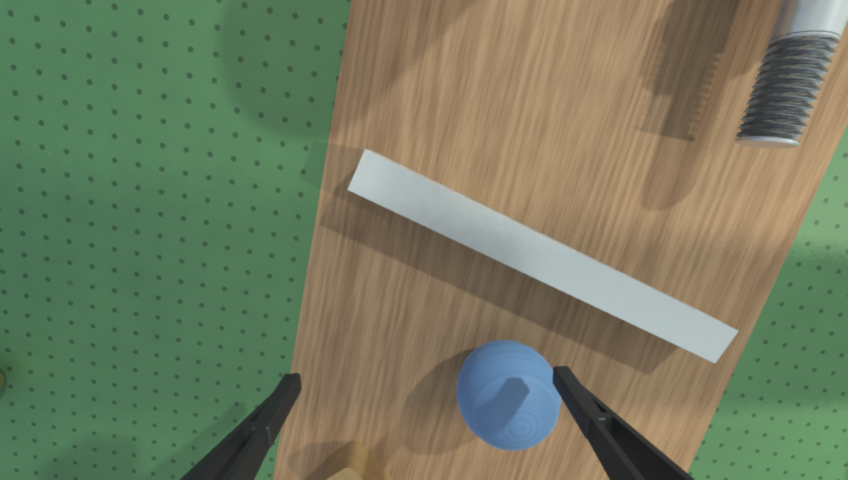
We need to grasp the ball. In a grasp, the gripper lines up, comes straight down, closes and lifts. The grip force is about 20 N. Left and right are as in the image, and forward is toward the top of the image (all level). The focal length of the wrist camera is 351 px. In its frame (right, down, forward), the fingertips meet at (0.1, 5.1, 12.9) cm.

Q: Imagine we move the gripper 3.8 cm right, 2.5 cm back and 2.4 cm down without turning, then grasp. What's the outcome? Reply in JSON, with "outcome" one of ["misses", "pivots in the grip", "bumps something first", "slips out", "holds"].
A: {"outcome": "holds"}

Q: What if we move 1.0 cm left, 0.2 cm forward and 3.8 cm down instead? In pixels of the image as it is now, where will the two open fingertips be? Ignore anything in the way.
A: (305, 329) and (501, 323)

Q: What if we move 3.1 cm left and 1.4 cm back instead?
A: (219, 415) and (465, 408)

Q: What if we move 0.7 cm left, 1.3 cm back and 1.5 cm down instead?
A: (298, 388) and (520, 382)

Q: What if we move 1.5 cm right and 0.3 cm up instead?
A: (341, 386) and (598, 379)

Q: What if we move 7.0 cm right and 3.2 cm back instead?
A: (489, 453) and (726, 446)

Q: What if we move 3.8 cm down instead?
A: (328, 332) and (523, 327)

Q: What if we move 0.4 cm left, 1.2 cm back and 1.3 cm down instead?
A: (304, 388) and (528, 382)
